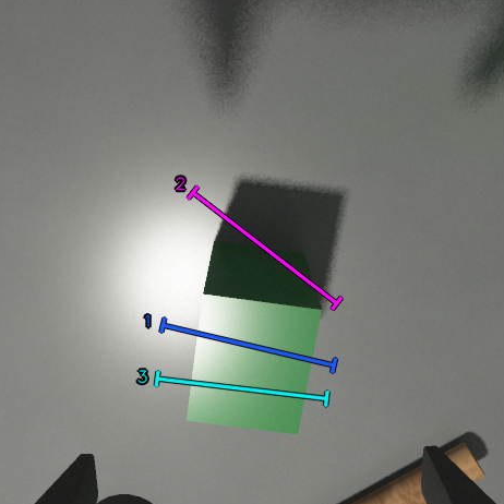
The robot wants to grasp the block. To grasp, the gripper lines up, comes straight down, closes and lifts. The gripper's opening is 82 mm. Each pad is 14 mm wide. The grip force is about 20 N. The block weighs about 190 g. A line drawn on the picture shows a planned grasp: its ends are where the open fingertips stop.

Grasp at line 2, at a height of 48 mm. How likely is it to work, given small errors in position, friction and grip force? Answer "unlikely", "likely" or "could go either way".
unlikely
